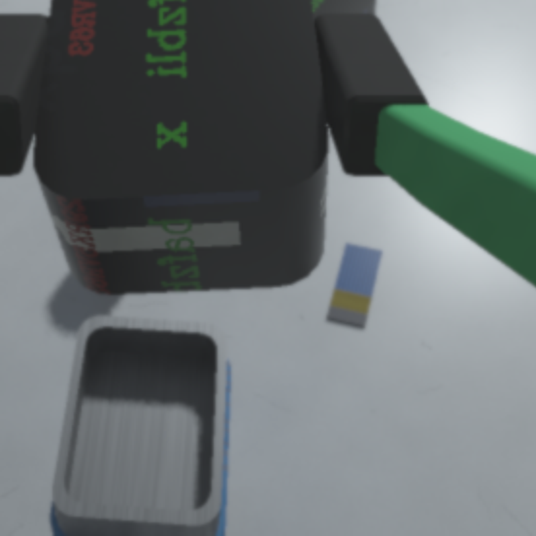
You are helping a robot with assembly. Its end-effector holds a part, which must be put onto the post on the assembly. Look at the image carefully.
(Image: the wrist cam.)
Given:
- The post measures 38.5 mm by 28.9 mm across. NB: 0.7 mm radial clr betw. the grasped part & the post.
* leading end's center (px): (193, 152)
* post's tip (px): (144, 411)
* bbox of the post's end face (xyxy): [48, 314, 228, 527]
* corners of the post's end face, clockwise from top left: (80, 314), (228, 323), (220, 527), (48, 514)
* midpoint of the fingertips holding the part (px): (182, 47)
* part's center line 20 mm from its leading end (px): (180, 57)
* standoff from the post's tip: 65.0 mm
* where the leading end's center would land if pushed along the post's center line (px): (186, 384)

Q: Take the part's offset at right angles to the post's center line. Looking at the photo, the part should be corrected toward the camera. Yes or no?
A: Yes

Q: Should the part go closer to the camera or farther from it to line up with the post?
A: Closer

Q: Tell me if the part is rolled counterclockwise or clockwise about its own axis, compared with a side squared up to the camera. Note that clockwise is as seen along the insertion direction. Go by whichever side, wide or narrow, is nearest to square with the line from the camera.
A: clockwise

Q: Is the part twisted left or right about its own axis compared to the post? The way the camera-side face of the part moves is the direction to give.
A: right

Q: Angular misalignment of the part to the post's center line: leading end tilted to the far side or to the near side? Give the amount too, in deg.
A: far side, 5°

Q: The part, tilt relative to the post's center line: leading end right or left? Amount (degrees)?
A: right, 6°

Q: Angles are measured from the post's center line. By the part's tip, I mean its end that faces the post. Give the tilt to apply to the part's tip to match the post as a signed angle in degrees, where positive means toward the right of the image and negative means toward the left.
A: -6°
